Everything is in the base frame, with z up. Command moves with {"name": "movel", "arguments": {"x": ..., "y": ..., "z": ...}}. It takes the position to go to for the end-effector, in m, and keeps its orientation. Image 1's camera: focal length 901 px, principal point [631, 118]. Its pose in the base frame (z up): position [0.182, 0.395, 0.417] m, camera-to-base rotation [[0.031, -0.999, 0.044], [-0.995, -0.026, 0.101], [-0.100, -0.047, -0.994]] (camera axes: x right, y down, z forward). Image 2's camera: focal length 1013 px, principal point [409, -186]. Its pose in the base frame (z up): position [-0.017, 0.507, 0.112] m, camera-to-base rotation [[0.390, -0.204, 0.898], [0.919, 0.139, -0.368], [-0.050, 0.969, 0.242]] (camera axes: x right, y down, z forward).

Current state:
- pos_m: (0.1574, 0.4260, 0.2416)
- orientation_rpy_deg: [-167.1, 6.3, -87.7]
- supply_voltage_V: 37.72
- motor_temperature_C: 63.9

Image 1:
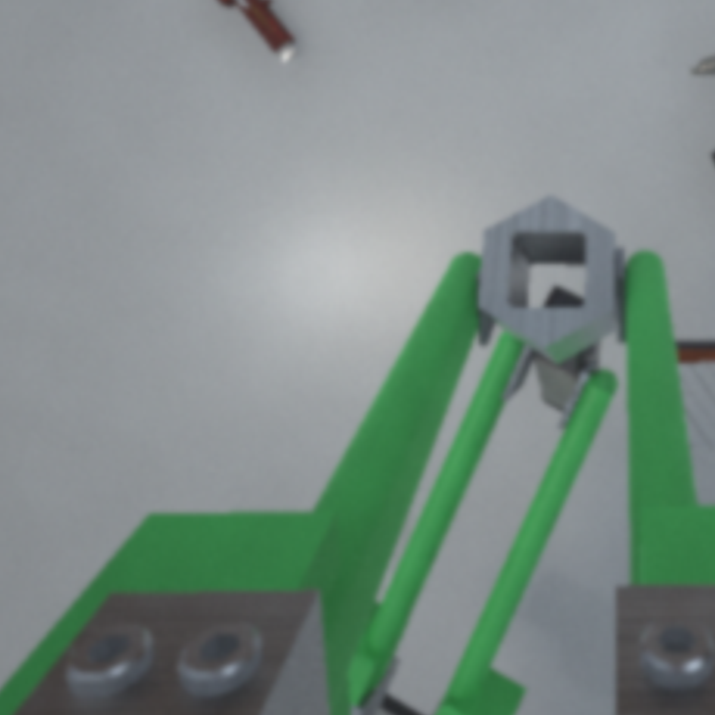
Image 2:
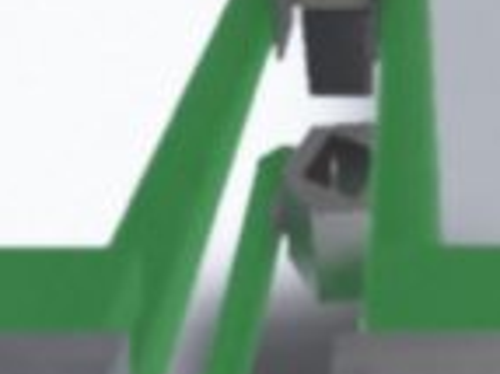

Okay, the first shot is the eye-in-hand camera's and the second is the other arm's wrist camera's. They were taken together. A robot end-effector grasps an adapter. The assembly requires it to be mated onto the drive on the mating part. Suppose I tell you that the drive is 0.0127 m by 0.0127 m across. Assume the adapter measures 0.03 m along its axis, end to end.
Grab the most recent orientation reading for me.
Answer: [-167.1, 6.3, -87.7]

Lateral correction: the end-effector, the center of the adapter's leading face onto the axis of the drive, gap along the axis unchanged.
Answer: {"name": "movel", "arguments": {"x": 0.1599, "y": 0.4258, "z": 0.2405}}
